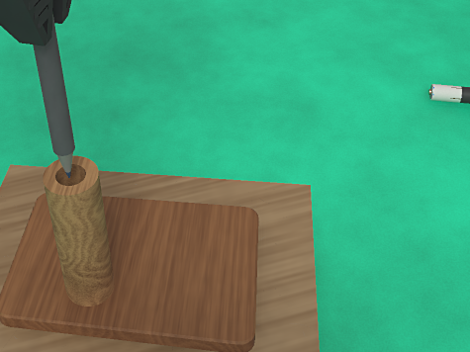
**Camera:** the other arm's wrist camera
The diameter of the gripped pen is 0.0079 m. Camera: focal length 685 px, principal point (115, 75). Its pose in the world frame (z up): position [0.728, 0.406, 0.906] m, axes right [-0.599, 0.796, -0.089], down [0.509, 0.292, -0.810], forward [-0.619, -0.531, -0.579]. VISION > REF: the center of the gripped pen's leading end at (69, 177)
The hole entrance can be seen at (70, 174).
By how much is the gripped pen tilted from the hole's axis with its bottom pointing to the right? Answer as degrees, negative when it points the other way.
0
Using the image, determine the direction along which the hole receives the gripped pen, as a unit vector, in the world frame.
[0.00, 0.00, -1.00]
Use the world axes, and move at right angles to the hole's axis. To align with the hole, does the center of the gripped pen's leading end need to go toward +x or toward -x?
-x
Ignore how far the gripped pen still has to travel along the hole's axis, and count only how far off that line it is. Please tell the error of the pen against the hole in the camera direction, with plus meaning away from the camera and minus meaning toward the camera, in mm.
-1 mm
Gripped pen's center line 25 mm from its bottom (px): (59, 124)
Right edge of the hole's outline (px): (85, 172)
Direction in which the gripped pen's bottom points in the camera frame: [0.09, 0.81, 0.58]
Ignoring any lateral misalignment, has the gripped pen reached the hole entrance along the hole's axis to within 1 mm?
Yes
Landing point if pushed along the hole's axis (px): (69, 177)
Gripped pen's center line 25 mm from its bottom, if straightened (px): (59, 124)
